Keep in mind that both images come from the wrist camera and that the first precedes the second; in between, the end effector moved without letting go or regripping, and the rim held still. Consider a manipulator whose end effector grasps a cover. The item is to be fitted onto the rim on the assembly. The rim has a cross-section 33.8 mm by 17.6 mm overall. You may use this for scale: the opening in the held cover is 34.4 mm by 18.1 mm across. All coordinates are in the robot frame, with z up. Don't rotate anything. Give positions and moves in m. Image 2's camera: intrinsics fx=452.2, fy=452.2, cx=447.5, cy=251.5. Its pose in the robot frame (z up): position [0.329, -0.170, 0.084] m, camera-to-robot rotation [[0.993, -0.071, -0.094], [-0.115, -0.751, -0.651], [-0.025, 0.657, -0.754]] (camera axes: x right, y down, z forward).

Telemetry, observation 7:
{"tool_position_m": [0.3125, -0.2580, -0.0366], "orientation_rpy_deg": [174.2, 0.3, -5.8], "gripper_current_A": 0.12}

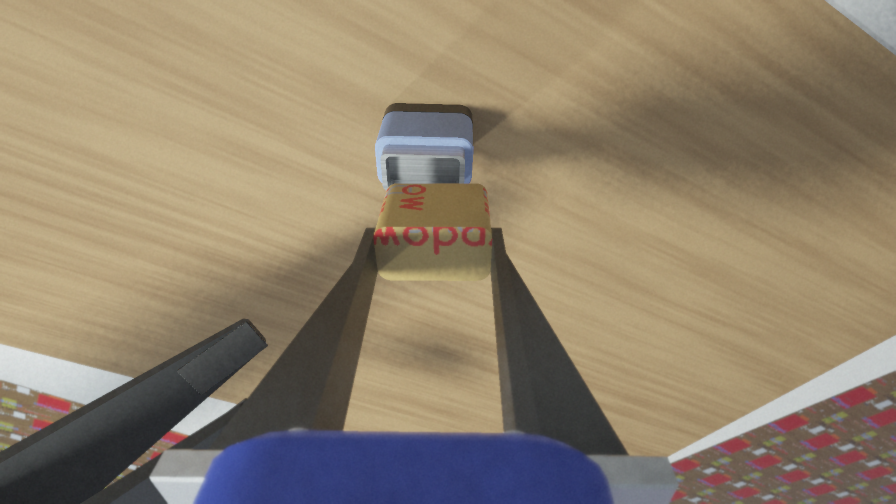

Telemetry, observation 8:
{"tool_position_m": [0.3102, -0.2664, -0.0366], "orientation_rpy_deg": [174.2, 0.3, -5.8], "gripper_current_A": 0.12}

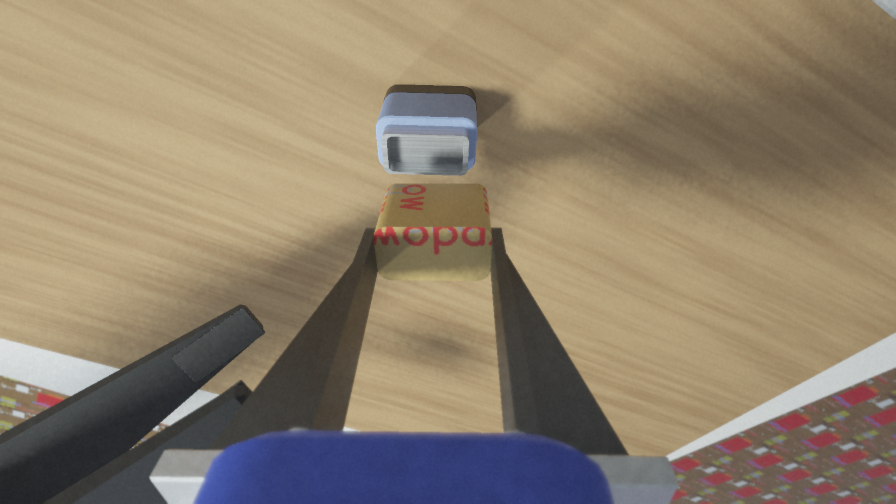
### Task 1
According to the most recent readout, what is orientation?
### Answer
[174.2, 0.3, -5.8]

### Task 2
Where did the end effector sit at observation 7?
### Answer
[0.3125, -0.2580, -0.0366]

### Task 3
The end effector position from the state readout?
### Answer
[0.3102, -0.2664, -0.0366]
